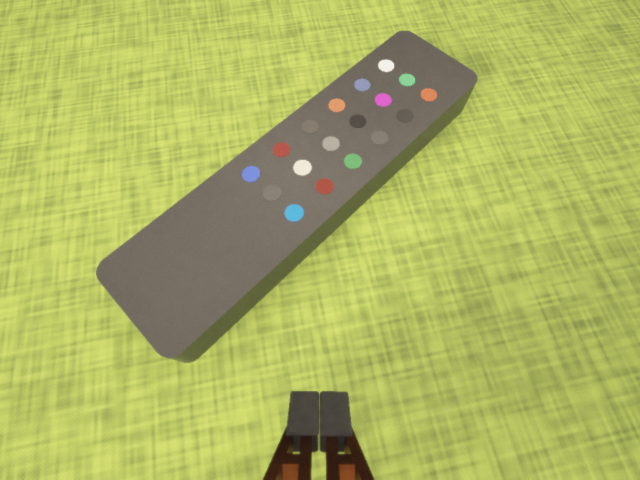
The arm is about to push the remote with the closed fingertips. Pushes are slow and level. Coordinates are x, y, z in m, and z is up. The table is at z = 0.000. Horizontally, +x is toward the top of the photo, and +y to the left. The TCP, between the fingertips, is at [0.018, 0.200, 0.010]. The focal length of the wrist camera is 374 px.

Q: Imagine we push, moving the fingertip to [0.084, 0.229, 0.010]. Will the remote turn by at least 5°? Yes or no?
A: Yes

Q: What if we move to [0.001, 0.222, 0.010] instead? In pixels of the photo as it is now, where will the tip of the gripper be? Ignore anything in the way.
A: [249, 461]

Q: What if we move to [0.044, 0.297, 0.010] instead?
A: [43, 318]

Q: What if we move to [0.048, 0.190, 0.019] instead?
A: [350, 300]

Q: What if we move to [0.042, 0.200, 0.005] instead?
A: [319, 328]
